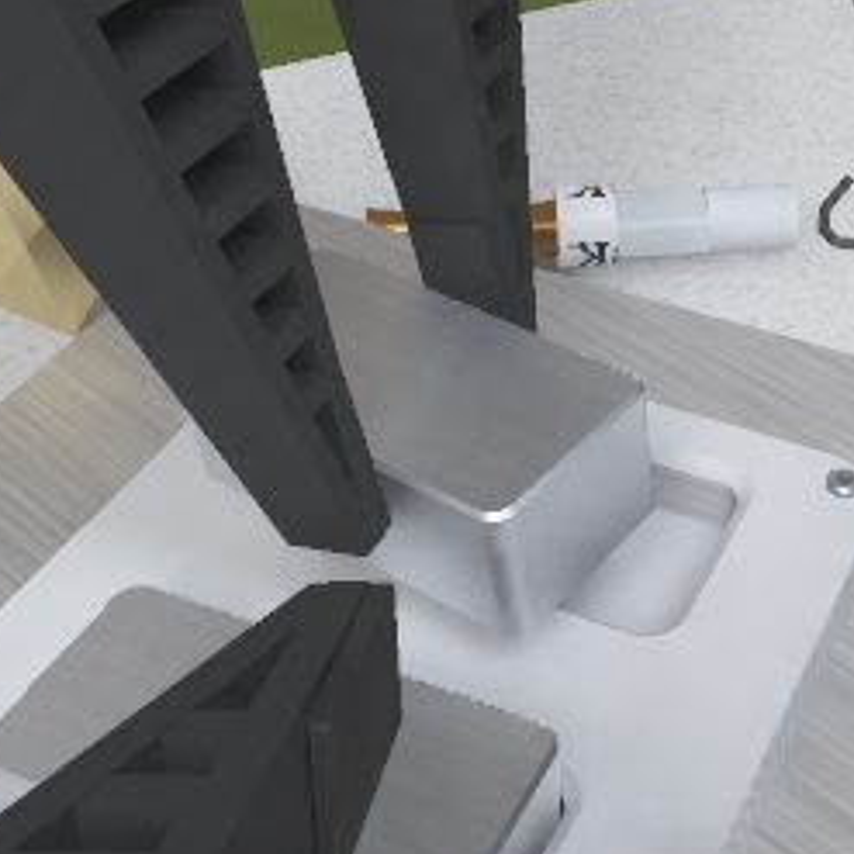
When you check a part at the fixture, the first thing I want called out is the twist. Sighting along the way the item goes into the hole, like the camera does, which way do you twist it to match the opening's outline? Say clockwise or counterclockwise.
counterclockwise
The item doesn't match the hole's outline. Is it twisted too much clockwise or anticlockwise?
clockwise
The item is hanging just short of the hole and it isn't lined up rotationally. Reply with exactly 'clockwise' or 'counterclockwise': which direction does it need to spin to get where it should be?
counterclockwise
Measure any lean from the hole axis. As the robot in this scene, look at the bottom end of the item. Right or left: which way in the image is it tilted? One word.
right
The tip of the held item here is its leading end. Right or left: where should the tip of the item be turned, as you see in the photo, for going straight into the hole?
left
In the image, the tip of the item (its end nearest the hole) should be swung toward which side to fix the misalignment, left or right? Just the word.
left
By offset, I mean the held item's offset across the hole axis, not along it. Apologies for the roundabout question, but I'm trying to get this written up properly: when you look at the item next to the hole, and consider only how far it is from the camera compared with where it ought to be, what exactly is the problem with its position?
It's too close to the camera
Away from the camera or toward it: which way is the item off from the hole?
toward
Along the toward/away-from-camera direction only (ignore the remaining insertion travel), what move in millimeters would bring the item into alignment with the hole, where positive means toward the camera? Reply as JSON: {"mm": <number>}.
{"mm": -2.6}
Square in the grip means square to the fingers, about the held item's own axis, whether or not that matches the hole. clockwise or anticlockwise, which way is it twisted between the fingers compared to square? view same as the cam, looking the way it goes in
clockwise
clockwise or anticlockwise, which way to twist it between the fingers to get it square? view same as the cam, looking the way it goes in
anticlockwise
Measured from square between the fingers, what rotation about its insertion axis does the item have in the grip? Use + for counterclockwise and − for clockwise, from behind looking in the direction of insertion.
-14°
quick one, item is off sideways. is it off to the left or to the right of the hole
to the left
